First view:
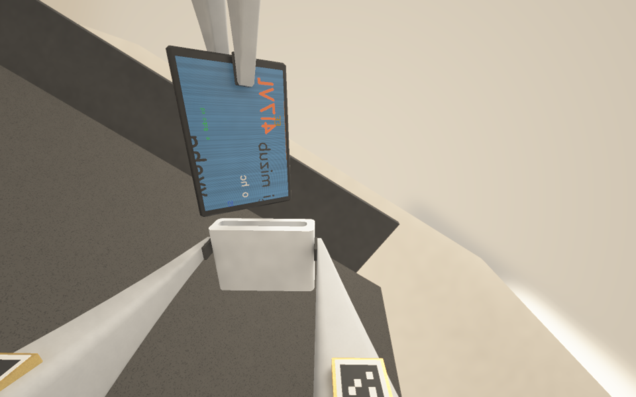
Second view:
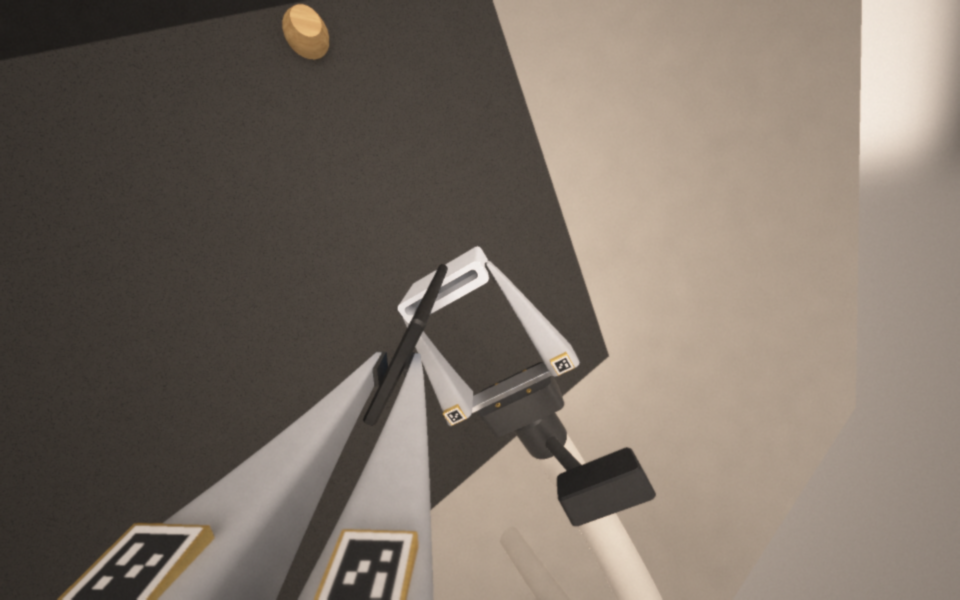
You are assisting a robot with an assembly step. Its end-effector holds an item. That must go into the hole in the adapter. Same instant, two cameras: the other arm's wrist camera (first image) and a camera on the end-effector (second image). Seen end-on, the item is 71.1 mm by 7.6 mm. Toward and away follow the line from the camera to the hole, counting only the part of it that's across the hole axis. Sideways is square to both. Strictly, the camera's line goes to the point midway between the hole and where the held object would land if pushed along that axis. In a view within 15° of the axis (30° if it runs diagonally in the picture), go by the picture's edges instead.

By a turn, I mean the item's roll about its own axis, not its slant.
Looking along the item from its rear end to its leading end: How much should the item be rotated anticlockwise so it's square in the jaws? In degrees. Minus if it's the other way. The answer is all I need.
+26
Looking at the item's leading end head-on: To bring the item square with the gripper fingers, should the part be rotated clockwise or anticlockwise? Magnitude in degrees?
clockwise, 26°
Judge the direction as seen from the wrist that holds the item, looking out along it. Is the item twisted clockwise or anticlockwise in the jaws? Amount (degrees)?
clockwise, 26°
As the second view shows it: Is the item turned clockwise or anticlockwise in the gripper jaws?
clockwise
